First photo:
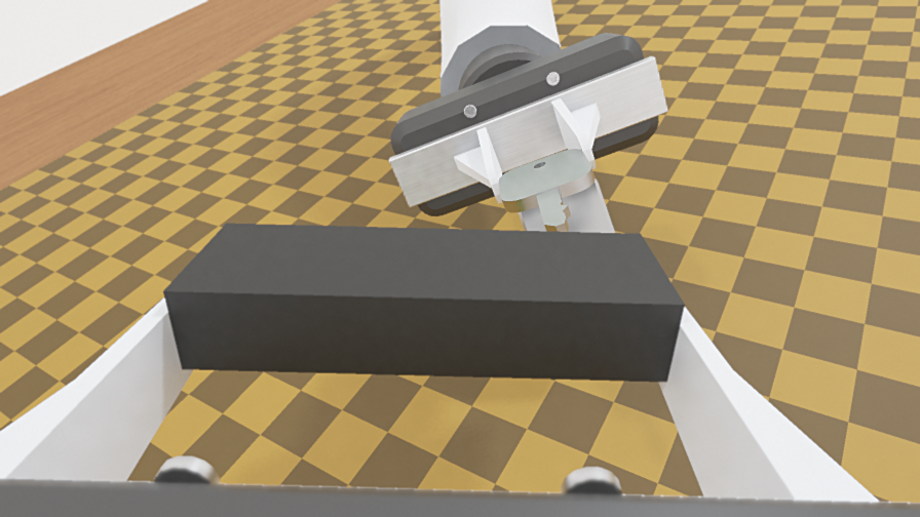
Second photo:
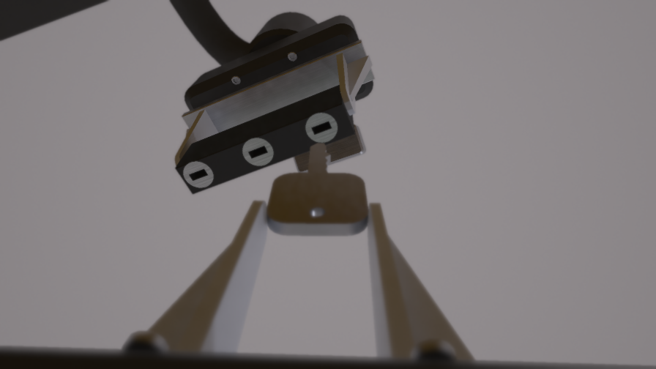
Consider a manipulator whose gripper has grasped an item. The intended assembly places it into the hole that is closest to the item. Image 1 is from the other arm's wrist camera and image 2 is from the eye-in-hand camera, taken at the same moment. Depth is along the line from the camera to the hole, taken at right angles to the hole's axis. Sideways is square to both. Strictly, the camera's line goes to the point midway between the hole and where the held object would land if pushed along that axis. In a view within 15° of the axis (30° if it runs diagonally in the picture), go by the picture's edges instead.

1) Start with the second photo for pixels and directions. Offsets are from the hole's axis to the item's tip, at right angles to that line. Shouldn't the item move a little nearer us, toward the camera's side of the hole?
No
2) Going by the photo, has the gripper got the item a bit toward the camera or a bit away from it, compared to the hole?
A bit toward the camera, 4.0 mm.
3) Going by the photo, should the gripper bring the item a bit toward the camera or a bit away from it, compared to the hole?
A bit away from the camera, 4.0 mm.
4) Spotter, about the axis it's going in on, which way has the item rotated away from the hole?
Clockwise
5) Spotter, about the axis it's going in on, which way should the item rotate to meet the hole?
Counterclockwise
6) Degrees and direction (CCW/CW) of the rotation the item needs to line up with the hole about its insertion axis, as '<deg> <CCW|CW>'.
22 CCW
